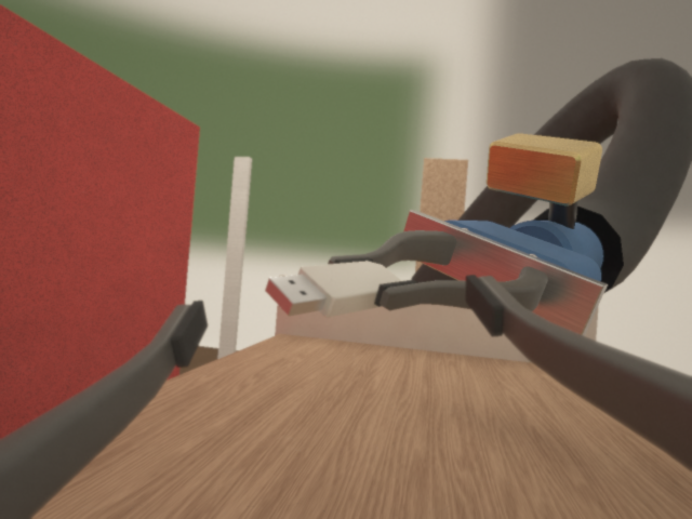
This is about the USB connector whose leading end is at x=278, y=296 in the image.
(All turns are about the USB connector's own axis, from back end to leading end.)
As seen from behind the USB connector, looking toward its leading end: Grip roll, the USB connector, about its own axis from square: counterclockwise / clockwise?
Counterclockwise
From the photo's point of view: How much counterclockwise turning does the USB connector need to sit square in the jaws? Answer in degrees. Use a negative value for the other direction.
10
